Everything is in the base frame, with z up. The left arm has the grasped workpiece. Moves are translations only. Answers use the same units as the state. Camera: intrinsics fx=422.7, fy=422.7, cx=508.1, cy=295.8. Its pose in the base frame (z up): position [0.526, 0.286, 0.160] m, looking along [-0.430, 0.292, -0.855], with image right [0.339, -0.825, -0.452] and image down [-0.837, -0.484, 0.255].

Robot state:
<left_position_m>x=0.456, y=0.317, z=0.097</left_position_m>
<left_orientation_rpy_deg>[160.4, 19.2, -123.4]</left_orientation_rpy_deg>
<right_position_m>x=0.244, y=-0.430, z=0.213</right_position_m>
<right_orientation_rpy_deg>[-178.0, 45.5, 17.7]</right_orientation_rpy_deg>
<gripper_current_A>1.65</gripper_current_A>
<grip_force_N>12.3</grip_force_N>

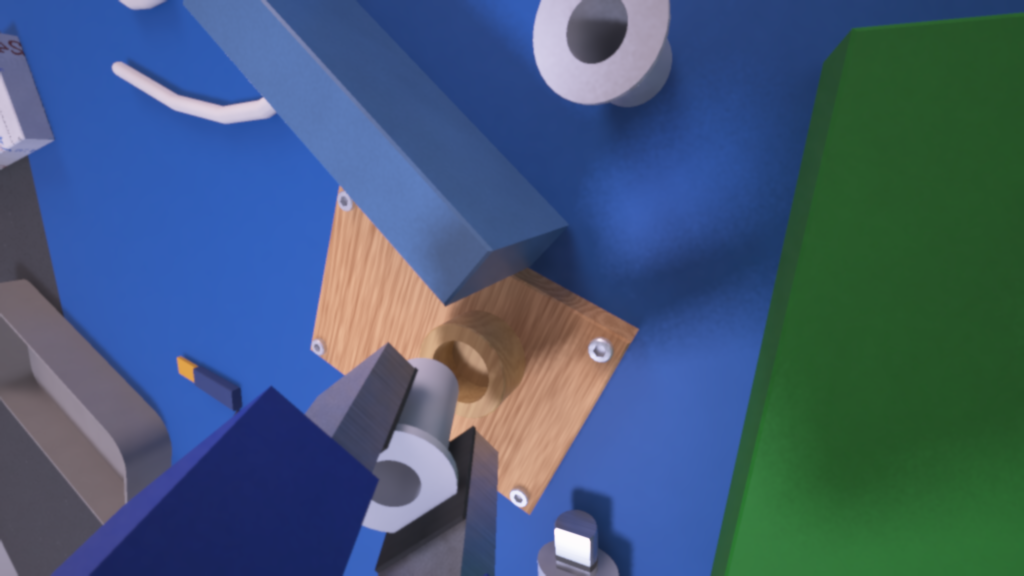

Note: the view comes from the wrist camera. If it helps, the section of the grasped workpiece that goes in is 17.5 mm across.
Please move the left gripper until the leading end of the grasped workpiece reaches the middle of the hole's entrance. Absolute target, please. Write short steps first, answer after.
Now at x=0.456, y=0.317, z=0.097
Move by x=0.000, y=-0.002, z=-0.013
x: 0.456 + 0.000 = 0.456
y: 0.317 - 0.002 = 0.315
z: 0.097 - 0.013 = 0.084
So: x=0.456, y=0.315, z=0.084
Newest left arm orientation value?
[160.4, 19.2, -123.4]
